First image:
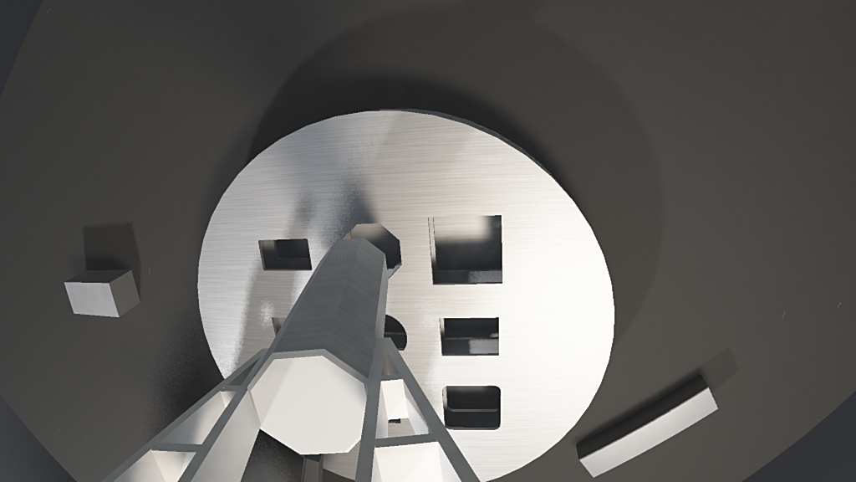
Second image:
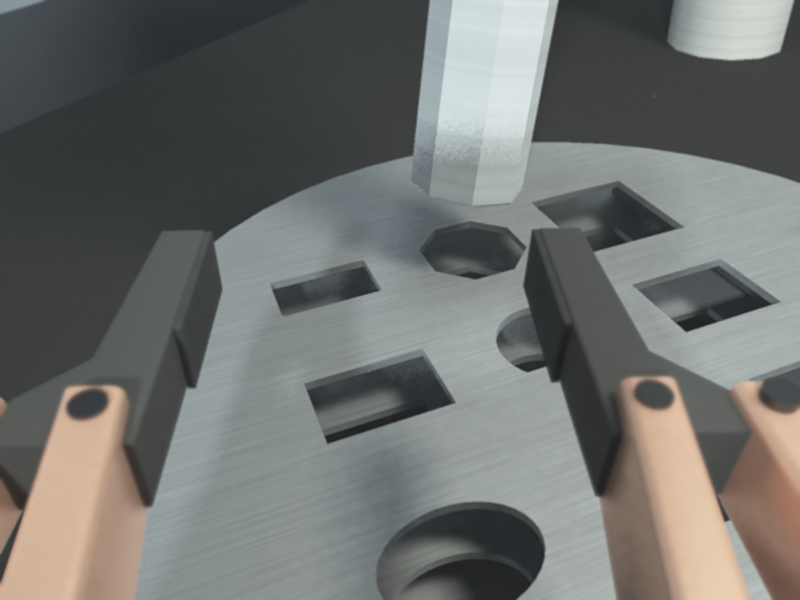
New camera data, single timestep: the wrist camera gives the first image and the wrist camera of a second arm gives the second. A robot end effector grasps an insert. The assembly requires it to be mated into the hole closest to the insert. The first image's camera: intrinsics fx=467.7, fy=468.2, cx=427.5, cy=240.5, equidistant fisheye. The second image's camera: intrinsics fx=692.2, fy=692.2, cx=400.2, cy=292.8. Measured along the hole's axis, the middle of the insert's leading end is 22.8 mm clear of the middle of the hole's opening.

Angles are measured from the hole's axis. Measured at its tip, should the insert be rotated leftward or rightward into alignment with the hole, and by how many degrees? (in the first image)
Rightward, 10°
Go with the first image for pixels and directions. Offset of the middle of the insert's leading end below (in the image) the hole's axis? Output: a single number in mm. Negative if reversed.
0.4
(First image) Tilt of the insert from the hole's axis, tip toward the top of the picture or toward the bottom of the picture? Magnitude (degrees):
4° down
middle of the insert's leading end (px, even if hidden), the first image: (354, 269)
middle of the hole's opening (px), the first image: (370, 253)
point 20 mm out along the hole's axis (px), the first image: (360, 267)
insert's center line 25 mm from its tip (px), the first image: (348, 286)
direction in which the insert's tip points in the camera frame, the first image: [-0.05, -0.24, 0.97]
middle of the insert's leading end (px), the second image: (466, 188)
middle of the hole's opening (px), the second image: (472, 248)
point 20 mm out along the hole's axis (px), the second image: (473, 194)
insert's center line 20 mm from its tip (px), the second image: (475, 123)
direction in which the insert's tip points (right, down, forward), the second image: [-0.09, 0.87, 0.49]
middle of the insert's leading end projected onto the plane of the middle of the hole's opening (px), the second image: (466, 250)
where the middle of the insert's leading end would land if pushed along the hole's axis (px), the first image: (366, 254)
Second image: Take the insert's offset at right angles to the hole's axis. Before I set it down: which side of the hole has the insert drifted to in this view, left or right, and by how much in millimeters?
Left, 2.2 millimeters
